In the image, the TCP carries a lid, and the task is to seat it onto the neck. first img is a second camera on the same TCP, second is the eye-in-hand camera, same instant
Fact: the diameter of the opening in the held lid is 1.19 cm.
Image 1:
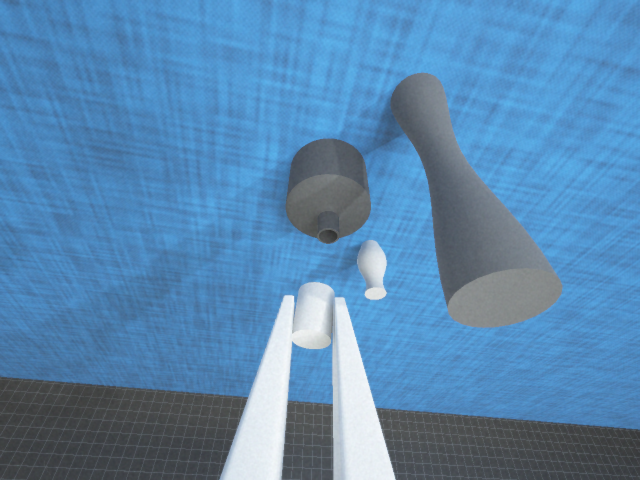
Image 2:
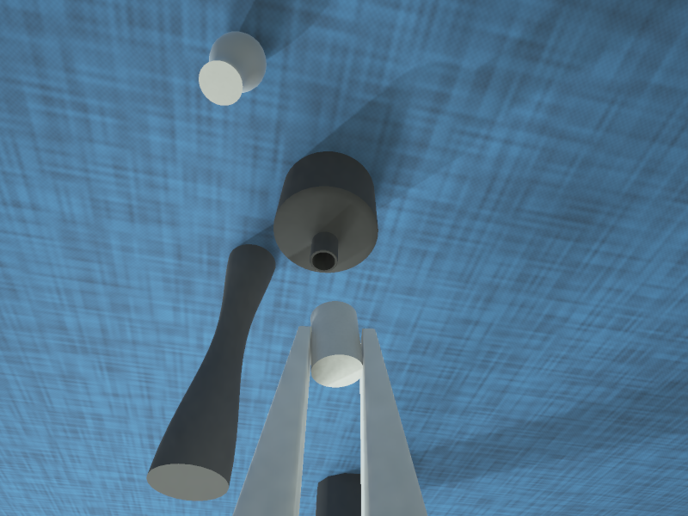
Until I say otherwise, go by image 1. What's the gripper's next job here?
Tilt the lid's tail end 4° right, pivoting on its leading end. Move the lid 5 mm right and 2 mm toward the camera. Then guide it straight on.
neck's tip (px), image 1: [328, 236]
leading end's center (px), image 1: [316, 292]
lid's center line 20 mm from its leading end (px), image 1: [311, 335]
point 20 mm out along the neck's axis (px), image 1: [328, 268]
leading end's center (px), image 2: [333, 317]
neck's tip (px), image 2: [323, 261]
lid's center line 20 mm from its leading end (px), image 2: [337, 366]
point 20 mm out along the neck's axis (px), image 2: [321, 296]
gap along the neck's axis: 32 mm
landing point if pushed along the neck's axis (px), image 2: [336, 258]
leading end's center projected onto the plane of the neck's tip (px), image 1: [318, 238]
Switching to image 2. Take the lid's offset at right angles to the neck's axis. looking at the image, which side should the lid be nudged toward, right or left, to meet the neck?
left
